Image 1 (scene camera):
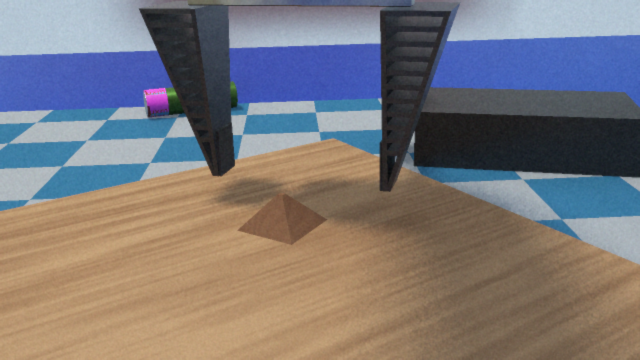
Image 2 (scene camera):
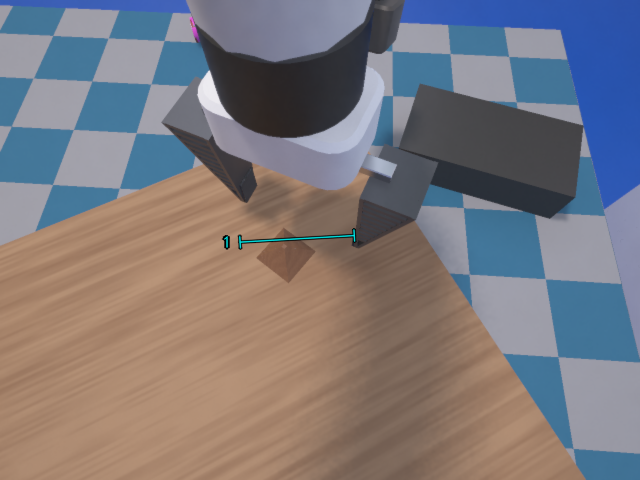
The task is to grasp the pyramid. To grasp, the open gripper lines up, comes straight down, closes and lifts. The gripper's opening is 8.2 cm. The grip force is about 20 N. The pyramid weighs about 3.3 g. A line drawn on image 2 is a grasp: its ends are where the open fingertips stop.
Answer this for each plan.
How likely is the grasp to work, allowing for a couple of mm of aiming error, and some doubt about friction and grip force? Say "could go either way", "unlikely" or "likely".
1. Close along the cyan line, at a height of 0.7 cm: unlikely
